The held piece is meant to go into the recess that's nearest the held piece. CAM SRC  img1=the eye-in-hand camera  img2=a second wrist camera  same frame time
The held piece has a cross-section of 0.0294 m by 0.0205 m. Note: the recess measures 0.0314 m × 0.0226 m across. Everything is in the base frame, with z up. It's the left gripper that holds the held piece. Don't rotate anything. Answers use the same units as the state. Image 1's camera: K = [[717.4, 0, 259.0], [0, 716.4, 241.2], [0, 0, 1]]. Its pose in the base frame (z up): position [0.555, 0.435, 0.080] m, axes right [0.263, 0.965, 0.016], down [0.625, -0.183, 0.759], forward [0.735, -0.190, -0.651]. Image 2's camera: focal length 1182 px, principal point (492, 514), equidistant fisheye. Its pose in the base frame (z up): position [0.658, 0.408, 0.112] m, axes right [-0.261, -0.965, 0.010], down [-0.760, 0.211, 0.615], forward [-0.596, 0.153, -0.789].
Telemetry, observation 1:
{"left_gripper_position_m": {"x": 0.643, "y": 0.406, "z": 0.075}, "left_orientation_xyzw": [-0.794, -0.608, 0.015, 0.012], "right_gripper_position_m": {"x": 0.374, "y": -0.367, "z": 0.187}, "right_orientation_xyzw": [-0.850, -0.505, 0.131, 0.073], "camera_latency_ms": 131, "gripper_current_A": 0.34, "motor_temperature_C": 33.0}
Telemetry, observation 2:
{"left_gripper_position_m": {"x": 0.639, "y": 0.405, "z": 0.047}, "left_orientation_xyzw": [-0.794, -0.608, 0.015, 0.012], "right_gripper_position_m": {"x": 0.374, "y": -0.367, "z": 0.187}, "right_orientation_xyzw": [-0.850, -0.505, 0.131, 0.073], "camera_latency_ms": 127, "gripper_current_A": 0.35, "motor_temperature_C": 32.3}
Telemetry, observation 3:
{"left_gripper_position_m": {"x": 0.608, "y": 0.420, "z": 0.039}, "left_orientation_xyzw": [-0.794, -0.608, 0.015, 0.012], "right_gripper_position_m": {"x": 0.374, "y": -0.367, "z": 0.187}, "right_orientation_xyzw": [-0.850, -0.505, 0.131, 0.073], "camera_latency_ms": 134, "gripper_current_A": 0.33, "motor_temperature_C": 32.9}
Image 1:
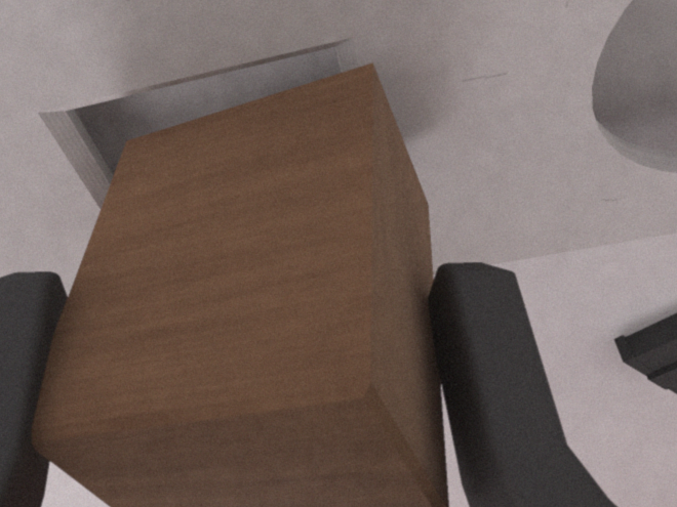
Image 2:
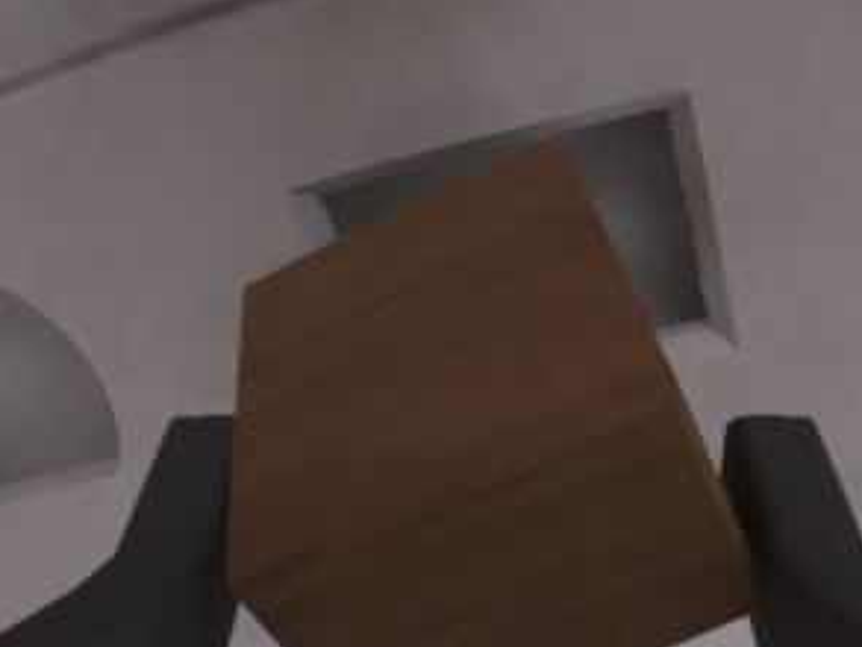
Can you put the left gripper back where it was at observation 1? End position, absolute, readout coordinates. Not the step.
{"x": 0.643, "y": 0.406, "z": 0.075}

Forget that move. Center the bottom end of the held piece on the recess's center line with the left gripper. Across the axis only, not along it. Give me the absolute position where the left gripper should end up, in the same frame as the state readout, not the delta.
{"x": 0.608, "y": 0.413, "z": 0.039}
